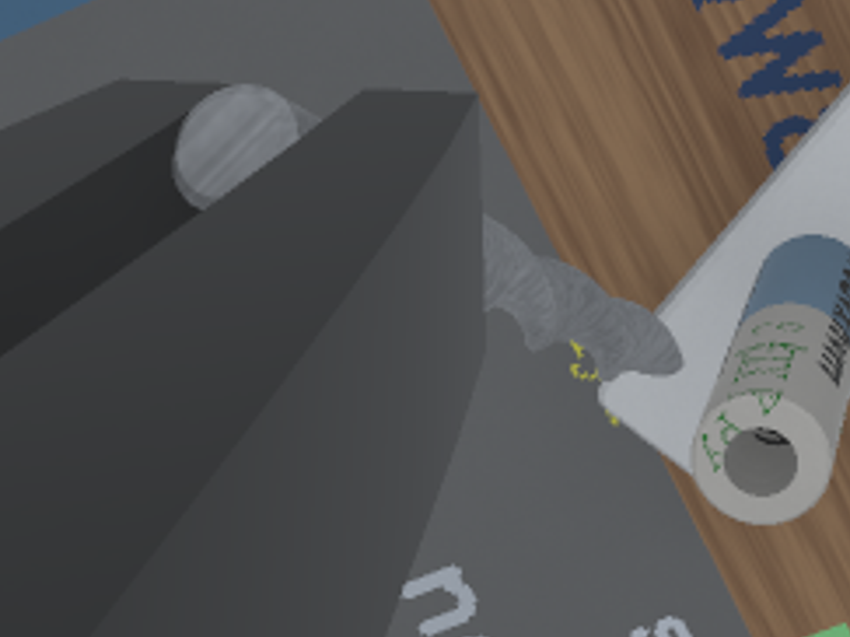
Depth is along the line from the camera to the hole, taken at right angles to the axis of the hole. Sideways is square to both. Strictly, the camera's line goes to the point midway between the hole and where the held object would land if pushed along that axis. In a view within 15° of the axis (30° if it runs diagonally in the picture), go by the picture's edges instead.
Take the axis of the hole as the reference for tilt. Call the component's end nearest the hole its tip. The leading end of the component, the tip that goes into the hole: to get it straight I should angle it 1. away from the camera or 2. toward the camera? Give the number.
2
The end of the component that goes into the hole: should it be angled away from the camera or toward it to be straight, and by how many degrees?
Toward the camera, 30°
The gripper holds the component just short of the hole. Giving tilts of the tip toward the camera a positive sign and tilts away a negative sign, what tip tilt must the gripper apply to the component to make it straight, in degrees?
+30°
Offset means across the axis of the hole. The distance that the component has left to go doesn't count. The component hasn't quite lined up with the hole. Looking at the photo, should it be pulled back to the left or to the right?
It should be pulled back to the right.
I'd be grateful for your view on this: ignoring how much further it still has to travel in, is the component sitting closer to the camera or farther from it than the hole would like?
closer
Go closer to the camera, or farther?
Farther.
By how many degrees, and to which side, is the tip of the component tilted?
17° to the right
